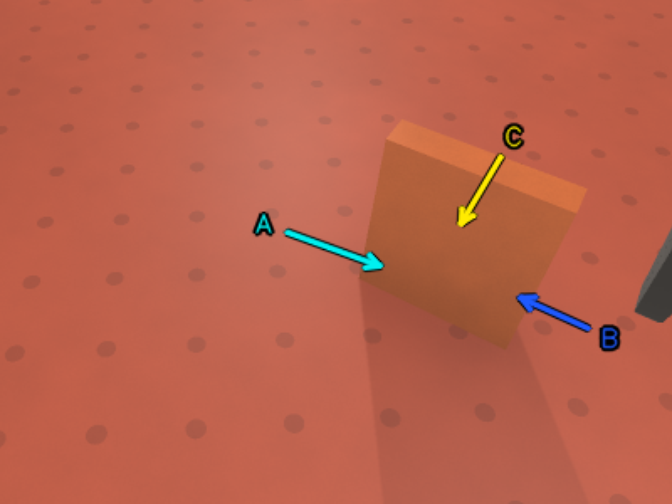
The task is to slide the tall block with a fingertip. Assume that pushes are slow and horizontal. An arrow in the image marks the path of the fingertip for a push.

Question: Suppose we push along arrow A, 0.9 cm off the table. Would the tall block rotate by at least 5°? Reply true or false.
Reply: false
